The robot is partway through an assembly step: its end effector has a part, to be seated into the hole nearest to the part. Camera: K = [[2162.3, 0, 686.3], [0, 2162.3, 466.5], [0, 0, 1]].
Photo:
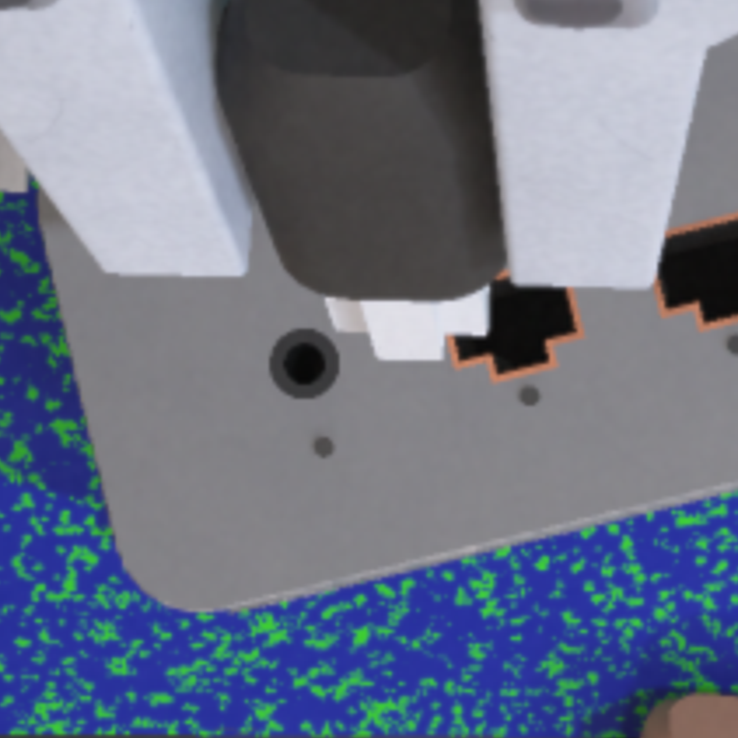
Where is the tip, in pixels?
[413, 294]

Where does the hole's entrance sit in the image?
[509, 312]

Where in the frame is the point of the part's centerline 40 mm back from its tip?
[358, 49]

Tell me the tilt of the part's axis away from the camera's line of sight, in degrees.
22°

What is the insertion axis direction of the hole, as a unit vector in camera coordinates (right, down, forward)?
[0.05, 0.01, 1.00]

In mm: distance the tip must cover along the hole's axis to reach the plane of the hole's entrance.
Unclear from nearly end-on: roughly 30 to 53 mm. A look from the side would settle it.

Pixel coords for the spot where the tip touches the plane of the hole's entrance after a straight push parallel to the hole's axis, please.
[495, 337]

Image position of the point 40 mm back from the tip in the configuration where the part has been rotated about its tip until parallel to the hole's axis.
[295, 232]

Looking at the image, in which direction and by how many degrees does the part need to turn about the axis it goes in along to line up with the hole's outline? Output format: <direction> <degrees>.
counterclockwise 15

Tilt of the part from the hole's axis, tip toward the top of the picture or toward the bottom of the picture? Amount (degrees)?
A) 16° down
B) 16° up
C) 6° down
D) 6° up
A

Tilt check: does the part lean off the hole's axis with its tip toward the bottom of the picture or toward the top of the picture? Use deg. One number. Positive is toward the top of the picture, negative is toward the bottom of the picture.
-16

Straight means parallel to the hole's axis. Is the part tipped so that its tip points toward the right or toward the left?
Its tip points toward the left.

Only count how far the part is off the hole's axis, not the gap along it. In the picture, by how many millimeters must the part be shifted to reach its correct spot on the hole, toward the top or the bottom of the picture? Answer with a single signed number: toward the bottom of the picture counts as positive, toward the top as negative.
-2.4 mm

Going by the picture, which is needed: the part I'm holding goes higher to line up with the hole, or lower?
higher

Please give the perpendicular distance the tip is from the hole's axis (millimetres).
2.8 mm
